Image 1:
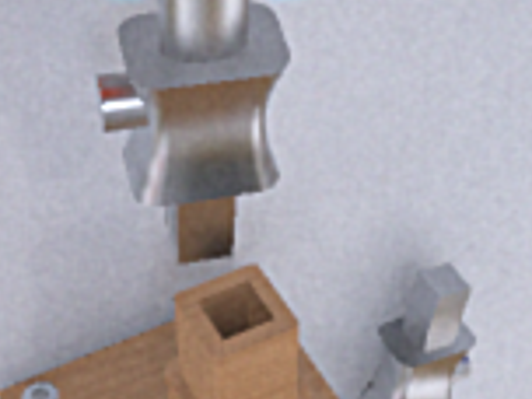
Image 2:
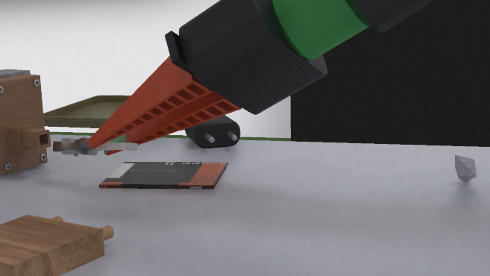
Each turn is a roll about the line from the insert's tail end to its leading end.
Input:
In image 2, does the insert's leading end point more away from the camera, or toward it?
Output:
Away

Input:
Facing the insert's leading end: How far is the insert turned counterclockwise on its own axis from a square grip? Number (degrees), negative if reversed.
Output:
-12.7

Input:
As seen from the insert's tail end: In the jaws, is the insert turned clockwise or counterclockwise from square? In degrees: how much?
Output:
Counterclockwise, 12.7°
